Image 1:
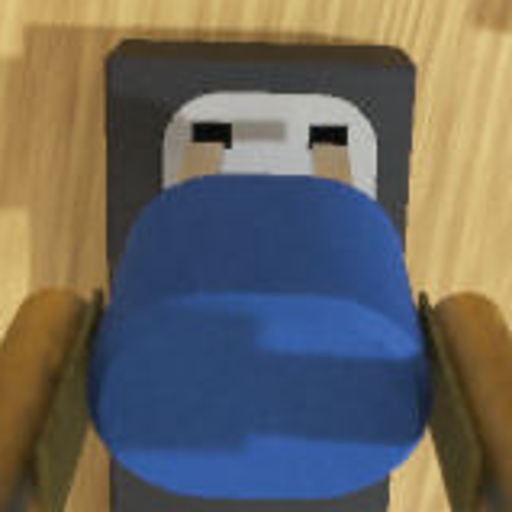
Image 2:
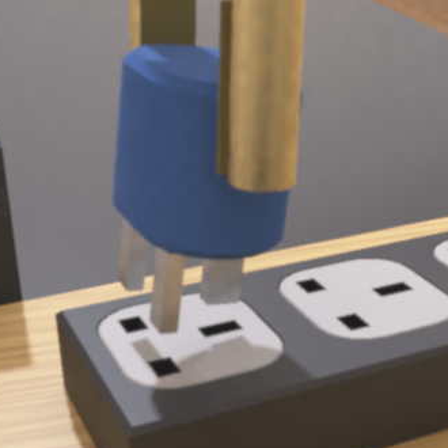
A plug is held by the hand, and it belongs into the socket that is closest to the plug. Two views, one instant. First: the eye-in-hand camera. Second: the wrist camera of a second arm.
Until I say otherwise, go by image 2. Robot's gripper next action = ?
Swing the plug's rear end 9 deg to the left, pivoting on its tip. Then guide it straight in.
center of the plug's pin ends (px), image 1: (266, 199)
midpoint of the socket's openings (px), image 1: (268, 184)
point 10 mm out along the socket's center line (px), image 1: (269, 203)
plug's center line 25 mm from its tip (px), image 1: (263, 280)
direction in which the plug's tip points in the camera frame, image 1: [0.01, -0.36, 0.93]
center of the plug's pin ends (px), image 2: (187, 303)
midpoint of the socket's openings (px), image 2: (188, 335)
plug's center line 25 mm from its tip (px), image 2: (199, 196)
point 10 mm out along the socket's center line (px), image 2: (186, 295)
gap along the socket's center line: 8 mm
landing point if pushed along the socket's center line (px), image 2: (189, 336)
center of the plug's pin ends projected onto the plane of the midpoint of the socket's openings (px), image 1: (266, 184)
